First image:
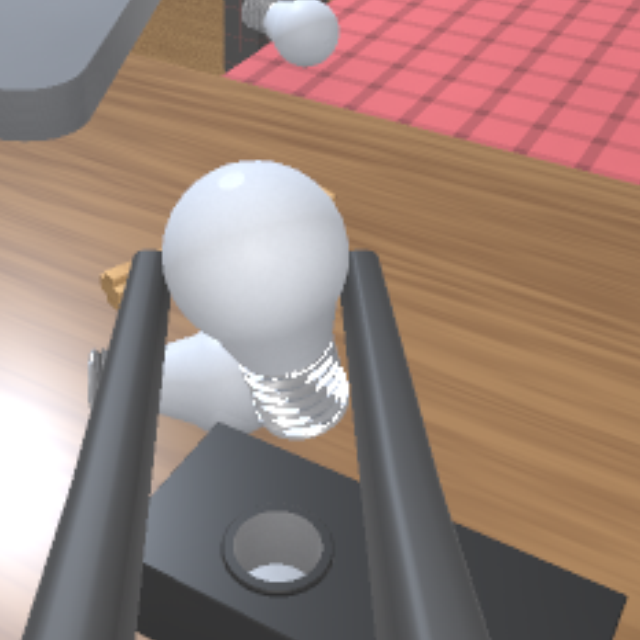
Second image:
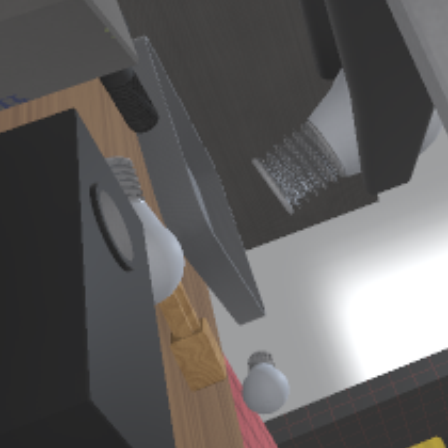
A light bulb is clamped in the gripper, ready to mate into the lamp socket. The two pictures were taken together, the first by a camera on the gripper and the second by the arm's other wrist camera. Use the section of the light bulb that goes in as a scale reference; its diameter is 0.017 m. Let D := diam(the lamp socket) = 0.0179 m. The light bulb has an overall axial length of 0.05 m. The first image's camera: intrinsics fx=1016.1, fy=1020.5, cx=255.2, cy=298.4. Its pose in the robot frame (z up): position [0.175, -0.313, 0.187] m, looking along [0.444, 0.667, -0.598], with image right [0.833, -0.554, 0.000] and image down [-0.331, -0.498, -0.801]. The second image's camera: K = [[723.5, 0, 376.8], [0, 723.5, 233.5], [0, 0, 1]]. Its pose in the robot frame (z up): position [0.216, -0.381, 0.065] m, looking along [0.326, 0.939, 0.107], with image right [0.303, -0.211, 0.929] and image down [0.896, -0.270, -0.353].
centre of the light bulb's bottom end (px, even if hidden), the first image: (304, 405)
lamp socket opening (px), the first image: (277, 545)
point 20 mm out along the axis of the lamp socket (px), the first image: (279, 475)
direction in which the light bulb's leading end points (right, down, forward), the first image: [0.24, 0.73, 0.64]
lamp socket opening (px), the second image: (117, 226)
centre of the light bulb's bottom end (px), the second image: (270, 187)
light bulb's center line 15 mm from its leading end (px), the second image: (320, 152)
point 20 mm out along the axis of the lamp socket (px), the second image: (197, 197)
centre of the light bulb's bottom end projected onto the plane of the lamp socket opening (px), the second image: (122, 242)
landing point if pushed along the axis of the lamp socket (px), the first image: (298, 544)

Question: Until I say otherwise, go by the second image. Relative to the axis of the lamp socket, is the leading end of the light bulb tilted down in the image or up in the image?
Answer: down

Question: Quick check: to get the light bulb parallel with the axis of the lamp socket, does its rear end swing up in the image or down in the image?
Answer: down

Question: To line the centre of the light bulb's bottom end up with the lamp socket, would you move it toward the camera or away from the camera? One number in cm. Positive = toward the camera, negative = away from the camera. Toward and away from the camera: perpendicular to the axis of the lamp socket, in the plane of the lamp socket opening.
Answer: -0.13

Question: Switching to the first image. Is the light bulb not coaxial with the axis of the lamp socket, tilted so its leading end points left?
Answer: no

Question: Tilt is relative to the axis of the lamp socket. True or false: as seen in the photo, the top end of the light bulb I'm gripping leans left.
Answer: True
